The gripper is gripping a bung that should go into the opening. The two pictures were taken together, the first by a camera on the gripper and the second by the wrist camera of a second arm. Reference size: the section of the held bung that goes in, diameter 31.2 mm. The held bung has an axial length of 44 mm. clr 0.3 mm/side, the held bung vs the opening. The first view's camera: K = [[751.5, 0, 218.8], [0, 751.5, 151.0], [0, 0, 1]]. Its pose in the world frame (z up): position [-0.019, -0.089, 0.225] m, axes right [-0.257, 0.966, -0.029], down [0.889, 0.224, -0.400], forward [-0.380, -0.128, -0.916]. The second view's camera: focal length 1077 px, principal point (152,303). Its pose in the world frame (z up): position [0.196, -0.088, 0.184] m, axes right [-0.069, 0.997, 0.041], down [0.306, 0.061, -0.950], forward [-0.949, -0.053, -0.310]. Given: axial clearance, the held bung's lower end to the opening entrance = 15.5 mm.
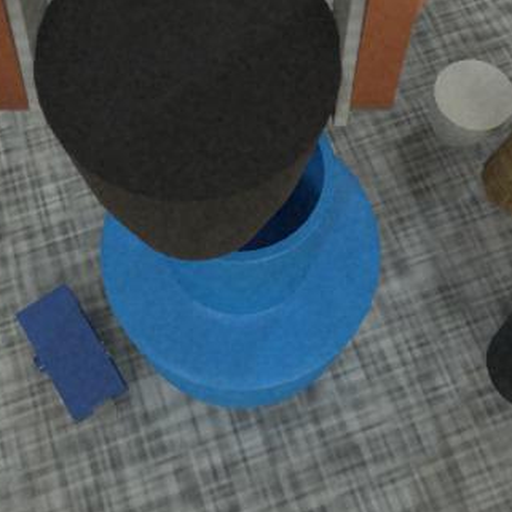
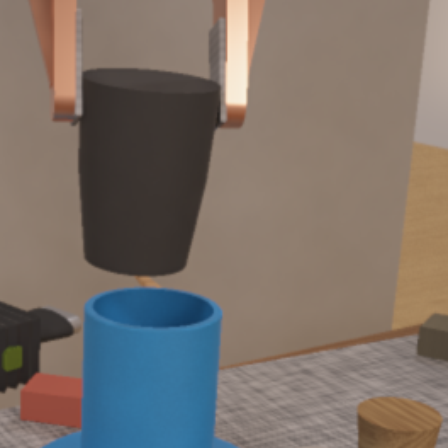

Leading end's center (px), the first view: (195,183)
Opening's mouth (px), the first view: (238,168)
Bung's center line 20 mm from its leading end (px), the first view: (193,137)
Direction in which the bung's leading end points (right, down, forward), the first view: [-0.01, 0.35, 0.94]
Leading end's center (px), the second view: (135,259)
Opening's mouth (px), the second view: (153,307)
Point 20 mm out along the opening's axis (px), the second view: (156,232)
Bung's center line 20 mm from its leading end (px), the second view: (142,180)
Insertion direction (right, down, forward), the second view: [-0.04, 0.95, 0.31]
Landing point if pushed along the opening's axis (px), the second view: (133,319)
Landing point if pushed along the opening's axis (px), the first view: (200,214)
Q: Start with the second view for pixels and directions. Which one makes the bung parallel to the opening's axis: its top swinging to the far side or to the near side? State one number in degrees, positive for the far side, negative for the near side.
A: 2
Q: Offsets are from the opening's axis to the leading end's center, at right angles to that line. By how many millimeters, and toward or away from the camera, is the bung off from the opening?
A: 10 mm toward the camera.
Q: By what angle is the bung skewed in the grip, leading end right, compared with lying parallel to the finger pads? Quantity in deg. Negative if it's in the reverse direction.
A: -1
